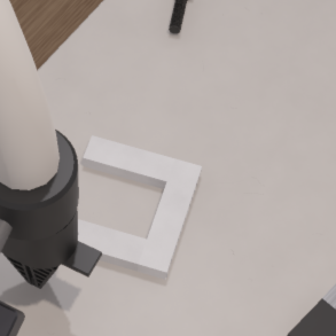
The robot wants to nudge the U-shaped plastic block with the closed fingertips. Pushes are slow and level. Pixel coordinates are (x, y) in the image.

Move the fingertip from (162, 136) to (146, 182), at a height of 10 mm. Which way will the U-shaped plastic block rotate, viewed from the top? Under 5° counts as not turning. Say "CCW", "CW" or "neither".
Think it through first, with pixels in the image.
In the image, it goes mostly down.
The center of mass is at (137, 208).
The push's line passes through the center of mass.
Pushing down, through the center of mass, slides it with almost no turn.
Answer: neither
